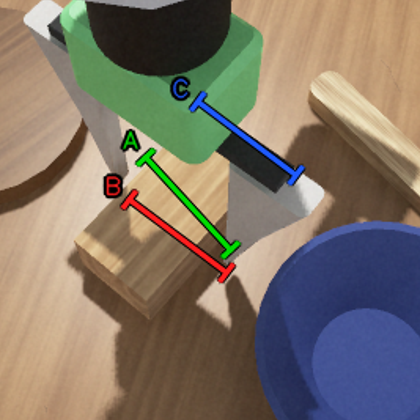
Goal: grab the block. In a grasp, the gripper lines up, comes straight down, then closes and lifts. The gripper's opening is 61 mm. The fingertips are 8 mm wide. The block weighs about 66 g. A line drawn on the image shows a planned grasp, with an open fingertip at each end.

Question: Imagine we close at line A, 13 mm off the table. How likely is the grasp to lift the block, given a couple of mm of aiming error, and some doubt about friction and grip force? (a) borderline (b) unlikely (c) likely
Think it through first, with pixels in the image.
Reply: Open fingertips: [145, 157] and [230, 249]
Way in: clear.
The fingers overlap it by 18 mm from their tips.
Width at the pads: 42 mm
Once gripped, the pads press on it about 10° from head-on.
Weight: about 66 g
Center of mass: [176, 213], 8 mm horizontally from the middle of where it's gripped
The pads can hold that.
Answer: c
